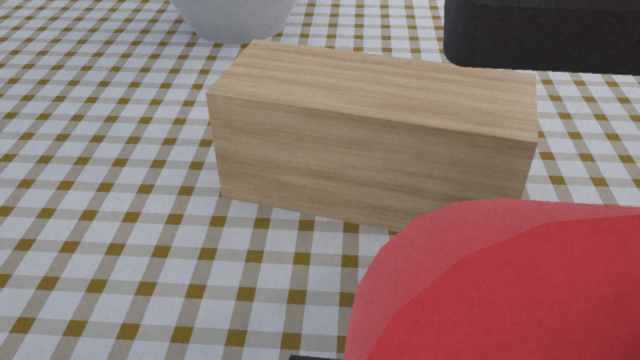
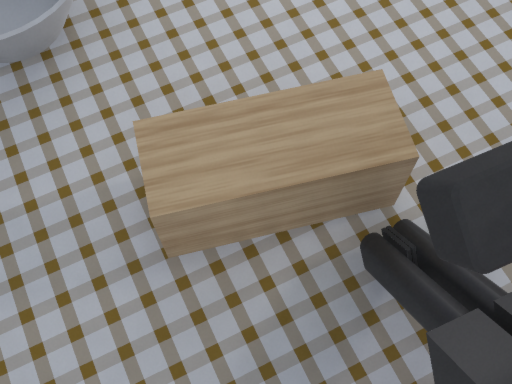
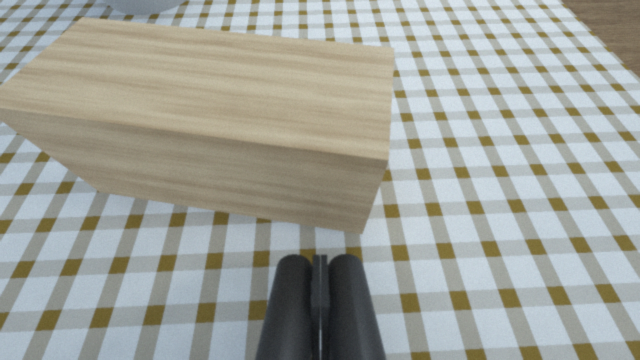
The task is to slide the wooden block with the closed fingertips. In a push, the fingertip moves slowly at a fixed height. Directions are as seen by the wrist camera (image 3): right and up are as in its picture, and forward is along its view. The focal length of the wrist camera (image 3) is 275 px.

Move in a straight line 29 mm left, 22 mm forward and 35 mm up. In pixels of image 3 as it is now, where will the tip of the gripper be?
(254, 183)

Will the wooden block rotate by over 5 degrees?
Yes.
